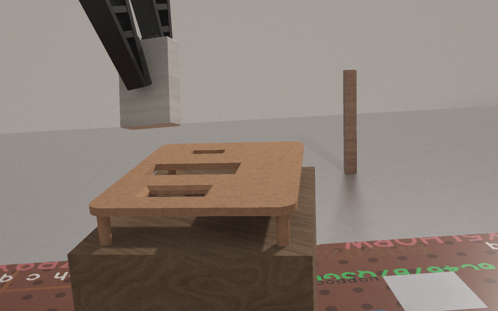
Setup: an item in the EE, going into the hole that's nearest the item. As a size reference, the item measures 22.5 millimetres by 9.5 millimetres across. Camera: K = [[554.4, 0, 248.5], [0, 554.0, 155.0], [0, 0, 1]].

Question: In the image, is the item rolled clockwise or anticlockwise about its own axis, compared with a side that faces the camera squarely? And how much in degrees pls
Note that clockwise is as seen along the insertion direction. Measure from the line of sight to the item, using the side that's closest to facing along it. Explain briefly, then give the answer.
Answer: Across its leading end, its midline runs from [127, 129] to [174, 125]
Square to the camera, that would run from [123, 127] to [177, 126]
So it's rolled about 30° clockwise
Answer: 30 degrees clockwise
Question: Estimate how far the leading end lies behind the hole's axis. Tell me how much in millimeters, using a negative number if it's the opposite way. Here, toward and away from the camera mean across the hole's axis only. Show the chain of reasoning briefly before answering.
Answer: Leading end at [150, 127], hole at [174, 190]
Gap along the axis ≈ 27.2 mm
Pushed straight in, it lands at [156, 191]
Its miss has a component of 1.3 px away from the viewer
Scale that way ≈ 0.68 px/mm
Offset = 1.3 / 0.68 = 1.9 mm
Answer: +1.9
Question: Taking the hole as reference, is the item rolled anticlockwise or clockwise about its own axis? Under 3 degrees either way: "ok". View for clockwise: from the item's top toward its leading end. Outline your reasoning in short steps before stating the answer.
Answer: Across its leading end, its midline runs from [127, 129] to [174, 125]
Matched to the hole, that would run from [125, 128] to [176, 125]
So it's rolled about 12° clockwise
Answer: clockwise
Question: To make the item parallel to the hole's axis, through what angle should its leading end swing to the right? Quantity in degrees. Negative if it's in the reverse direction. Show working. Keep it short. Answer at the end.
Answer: Leading end at [150, 127]
30 mm back along its center line: [148, 54]
If it were straight, that would be at [144, 52]
The difference has a component of 4.0 px to the right
At about 2.53 px/mm, that's 4.0 / 2.53 = 1.6 mm
Its top leans asin(1.6 / 30) = 3° that way, so its leading end points to the left
Answer: +3
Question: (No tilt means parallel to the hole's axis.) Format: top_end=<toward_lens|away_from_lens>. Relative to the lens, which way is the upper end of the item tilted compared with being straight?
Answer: top_end=away_from_lens
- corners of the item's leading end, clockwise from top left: [122, 128], [169, 124], [179, 126], [133, 129]
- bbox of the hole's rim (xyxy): [140, 186, 207, 195]
